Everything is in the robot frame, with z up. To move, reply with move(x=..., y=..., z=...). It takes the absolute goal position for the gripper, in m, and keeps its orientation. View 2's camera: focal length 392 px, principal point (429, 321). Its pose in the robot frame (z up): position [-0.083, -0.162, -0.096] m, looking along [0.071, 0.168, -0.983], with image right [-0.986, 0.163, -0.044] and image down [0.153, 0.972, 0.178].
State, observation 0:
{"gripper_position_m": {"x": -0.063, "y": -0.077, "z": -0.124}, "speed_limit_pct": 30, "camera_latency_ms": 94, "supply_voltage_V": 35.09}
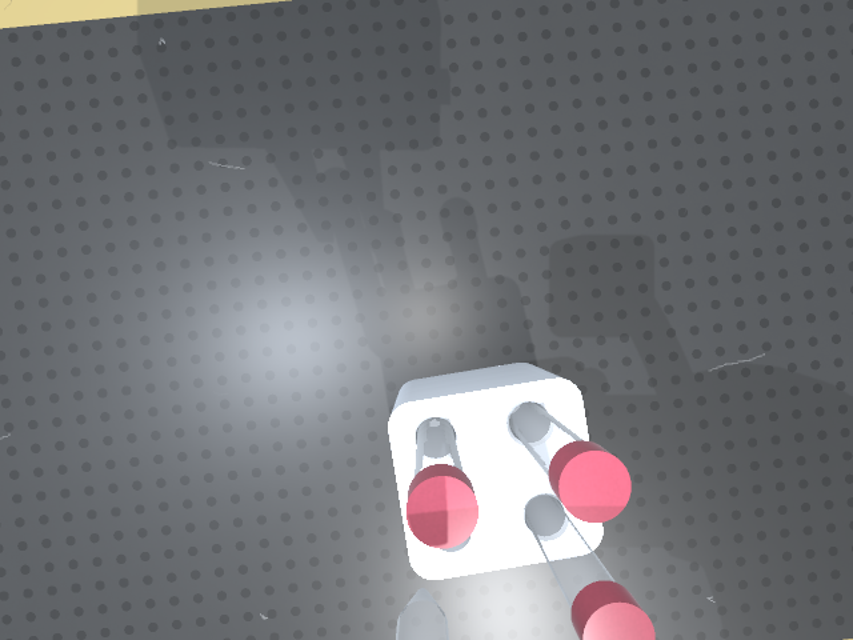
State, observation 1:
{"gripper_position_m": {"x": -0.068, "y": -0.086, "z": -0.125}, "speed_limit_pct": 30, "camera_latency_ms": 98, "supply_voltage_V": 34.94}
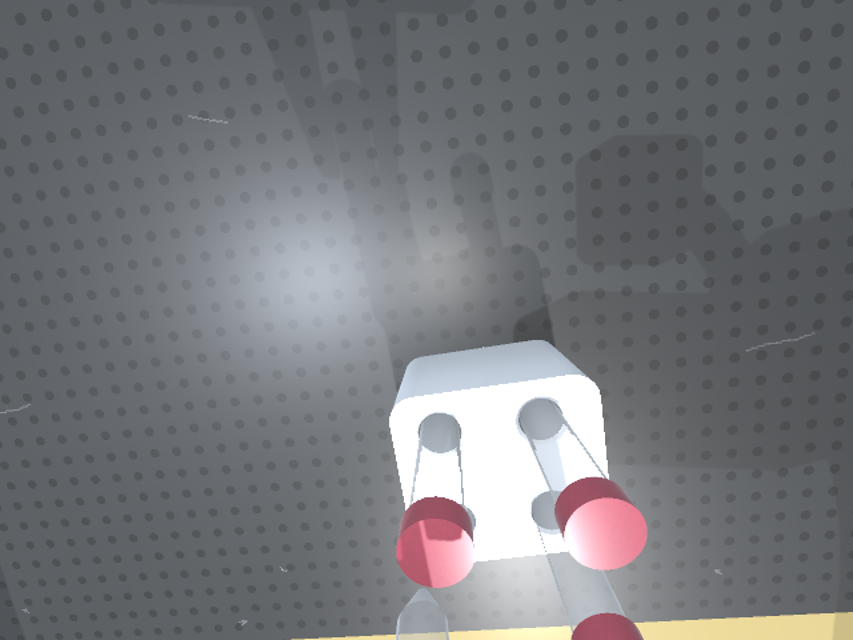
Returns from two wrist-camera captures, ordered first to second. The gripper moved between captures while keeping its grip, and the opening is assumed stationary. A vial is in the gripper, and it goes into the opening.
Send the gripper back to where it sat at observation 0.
move(x=-0.063, y=-0.077, z=-0.124)
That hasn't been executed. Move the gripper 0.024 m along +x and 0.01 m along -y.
move(x=-0.044, y=-0.096, z=-0.125)
